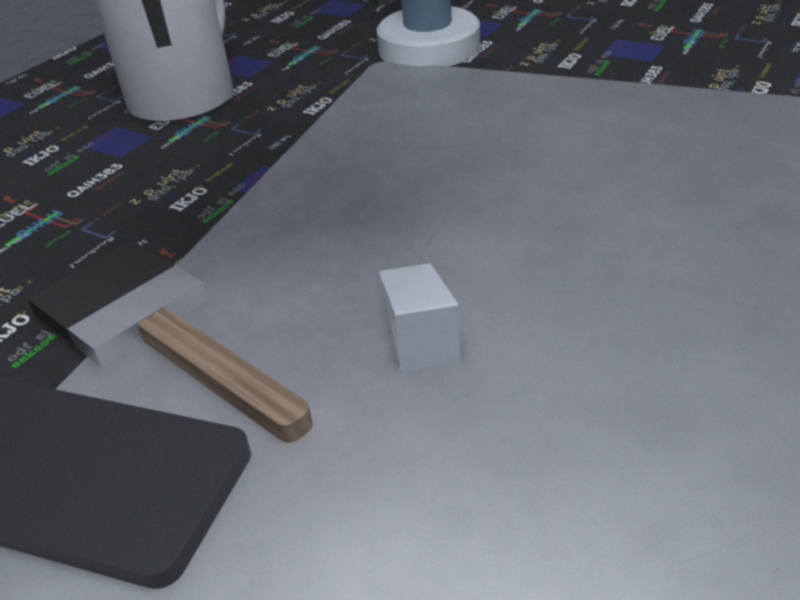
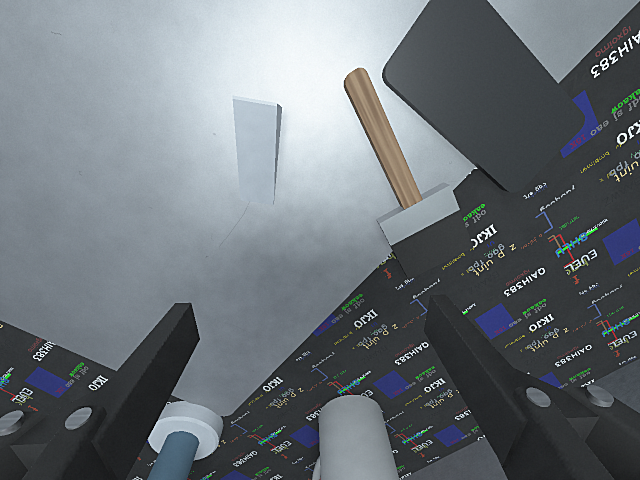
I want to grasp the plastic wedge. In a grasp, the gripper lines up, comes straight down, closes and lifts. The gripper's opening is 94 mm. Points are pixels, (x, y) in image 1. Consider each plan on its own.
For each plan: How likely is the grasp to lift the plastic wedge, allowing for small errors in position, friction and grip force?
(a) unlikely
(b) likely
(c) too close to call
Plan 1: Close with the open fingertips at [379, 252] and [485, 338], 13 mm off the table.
a
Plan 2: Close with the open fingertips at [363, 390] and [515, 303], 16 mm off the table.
a
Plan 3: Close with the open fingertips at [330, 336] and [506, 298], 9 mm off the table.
b
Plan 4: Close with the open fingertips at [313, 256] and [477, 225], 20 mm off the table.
a
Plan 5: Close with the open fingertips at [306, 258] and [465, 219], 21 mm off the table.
a
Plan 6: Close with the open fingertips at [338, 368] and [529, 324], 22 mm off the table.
a
